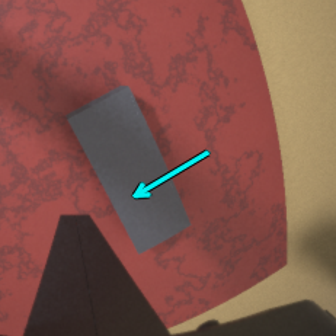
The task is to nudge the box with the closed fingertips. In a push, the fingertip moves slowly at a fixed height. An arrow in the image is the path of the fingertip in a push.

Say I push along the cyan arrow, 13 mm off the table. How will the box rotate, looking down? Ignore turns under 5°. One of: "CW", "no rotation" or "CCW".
CW
